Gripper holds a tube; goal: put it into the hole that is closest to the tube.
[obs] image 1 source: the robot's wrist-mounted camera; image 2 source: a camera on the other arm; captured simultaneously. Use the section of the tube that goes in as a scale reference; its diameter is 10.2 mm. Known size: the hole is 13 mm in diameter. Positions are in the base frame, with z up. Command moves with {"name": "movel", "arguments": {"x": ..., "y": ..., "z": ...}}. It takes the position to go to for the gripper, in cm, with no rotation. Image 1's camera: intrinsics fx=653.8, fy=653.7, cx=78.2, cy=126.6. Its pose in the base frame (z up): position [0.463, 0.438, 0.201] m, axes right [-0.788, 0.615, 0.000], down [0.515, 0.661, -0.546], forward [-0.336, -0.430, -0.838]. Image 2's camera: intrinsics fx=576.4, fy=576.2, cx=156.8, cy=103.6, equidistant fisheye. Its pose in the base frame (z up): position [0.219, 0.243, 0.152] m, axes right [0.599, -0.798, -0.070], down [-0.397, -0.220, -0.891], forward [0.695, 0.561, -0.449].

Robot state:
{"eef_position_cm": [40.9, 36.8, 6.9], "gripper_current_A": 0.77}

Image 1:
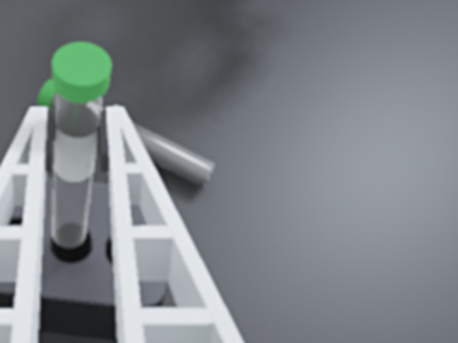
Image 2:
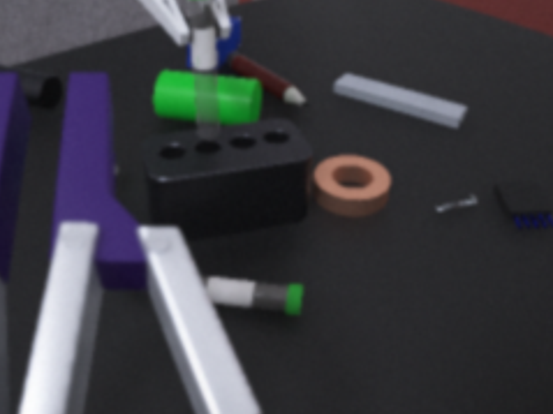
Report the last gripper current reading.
0.77 A
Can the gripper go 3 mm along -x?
{"name": "movel", "arguments": {"x": 40.6, "y": 36.8, "z": 6.9}}
